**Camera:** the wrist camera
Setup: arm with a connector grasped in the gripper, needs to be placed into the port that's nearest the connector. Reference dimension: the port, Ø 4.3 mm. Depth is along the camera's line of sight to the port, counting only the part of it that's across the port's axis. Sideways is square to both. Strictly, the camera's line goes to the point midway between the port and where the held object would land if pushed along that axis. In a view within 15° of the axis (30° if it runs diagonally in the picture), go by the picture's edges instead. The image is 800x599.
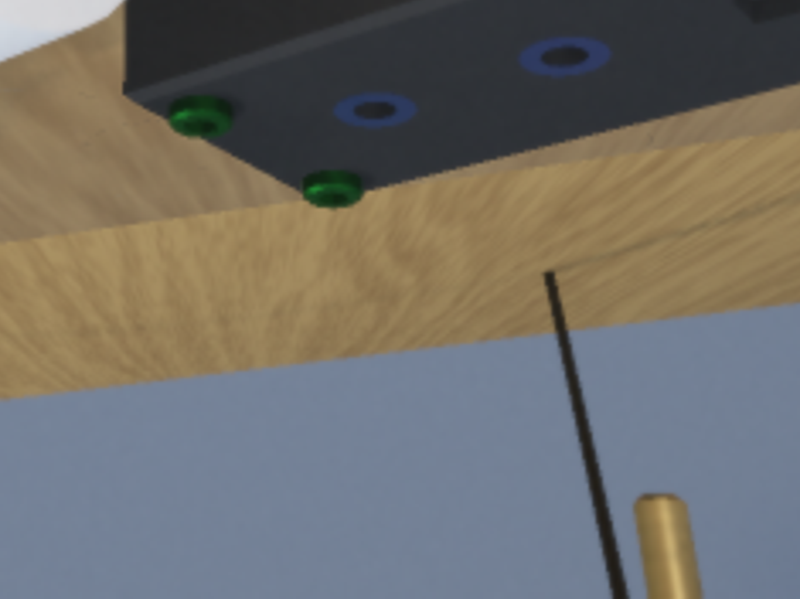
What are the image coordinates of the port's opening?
[564, 56]

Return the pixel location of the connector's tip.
[658, 496]

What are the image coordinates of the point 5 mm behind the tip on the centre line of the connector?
[670, 566]

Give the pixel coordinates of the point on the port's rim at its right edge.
[589, 54]

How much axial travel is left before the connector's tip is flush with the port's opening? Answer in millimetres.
37.1 mm

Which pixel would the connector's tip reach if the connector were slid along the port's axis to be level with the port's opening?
[585, 65]

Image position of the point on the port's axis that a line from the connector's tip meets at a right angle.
[634, 490]

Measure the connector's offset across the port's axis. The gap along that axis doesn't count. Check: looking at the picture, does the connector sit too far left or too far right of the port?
Too far right

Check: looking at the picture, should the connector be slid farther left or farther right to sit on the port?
Farther left

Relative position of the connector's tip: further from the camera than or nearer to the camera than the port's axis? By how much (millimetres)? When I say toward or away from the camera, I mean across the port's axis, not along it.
further, 2.4 mm
